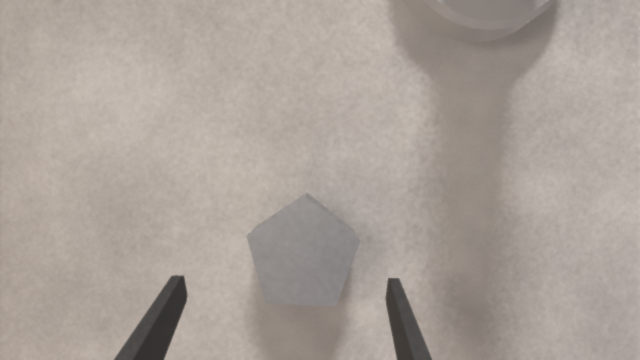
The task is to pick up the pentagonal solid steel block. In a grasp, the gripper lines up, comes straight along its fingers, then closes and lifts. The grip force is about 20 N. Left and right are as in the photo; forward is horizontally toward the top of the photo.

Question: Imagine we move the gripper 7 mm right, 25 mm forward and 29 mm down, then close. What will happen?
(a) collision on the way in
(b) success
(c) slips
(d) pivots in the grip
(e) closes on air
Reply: c

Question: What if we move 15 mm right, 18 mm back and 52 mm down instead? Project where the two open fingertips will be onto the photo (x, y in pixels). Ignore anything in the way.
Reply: [252, 288] and [396, 290]

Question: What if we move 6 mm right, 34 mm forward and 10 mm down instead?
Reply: [209, 191] and [397, 194]

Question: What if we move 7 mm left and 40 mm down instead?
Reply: [201, 259] and [356, 261]

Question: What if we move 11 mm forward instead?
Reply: [185, 256] and [386, 258]

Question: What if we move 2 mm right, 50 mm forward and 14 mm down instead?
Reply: [202, 152] and [384, 155]

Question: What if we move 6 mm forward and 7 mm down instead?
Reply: [192, 263] and [383, 266]

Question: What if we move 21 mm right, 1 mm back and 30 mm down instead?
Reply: [255, 266] and [418, 269]

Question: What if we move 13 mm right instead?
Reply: [221, 285] and [422, 287]
